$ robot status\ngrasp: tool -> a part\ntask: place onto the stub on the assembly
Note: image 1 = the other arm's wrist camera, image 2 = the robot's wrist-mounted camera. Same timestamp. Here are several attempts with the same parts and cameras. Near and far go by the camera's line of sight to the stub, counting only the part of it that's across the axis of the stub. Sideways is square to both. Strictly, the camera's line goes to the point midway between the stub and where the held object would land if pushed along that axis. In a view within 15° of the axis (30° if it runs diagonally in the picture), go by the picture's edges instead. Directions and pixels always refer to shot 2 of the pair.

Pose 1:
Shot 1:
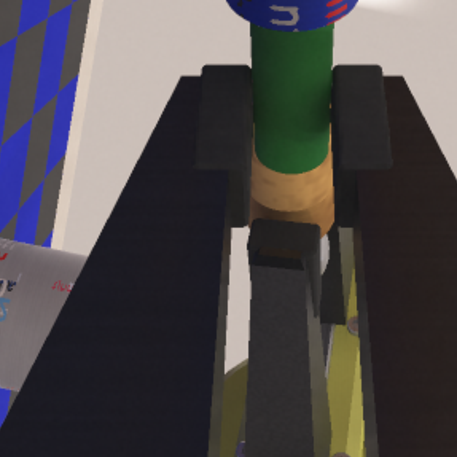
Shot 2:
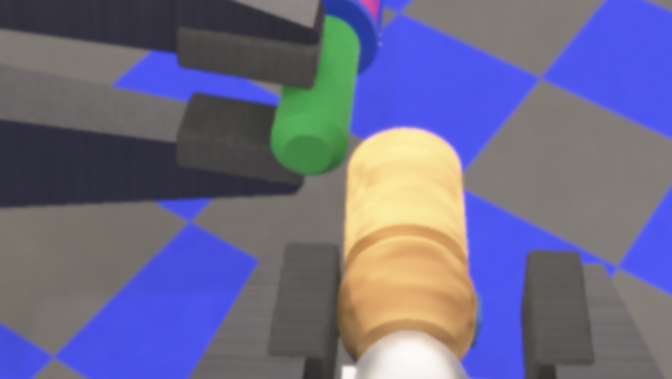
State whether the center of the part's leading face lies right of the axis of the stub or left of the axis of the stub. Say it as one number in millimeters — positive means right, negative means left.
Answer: 13.4
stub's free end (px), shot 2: (307, 154)

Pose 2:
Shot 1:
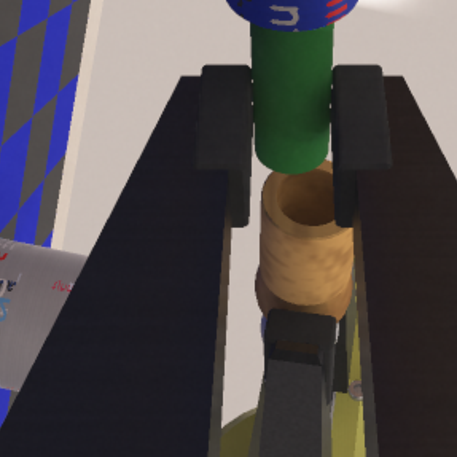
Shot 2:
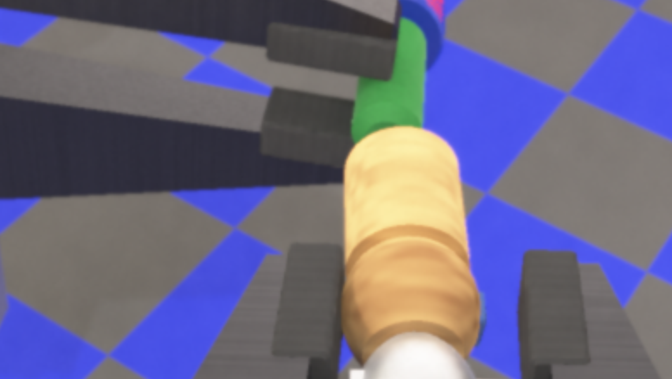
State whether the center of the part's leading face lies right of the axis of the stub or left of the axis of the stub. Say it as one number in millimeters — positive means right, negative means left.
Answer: 2.5
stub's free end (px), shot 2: (386, 140)

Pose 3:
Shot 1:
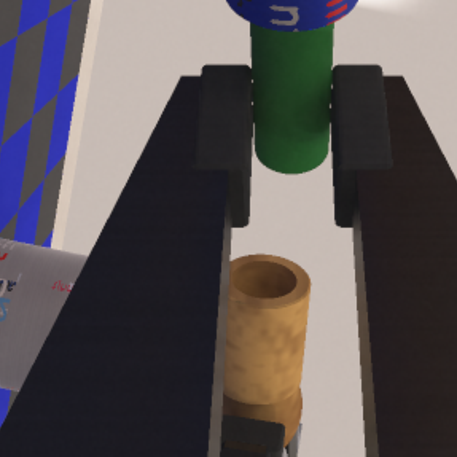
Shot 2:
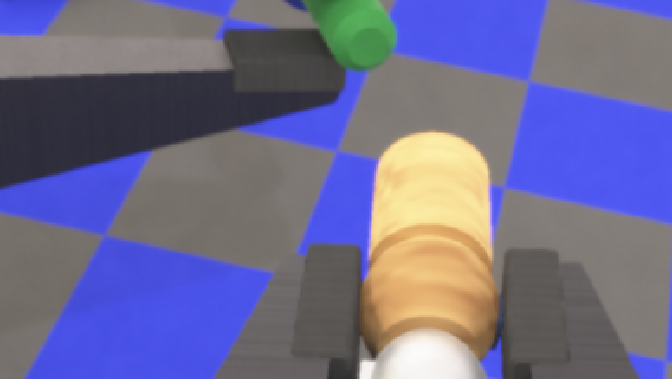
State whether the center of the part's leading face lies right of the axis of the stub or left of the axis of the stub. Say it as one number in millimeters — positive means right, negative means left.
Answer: -2.2
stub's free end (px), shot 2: (368, 47)
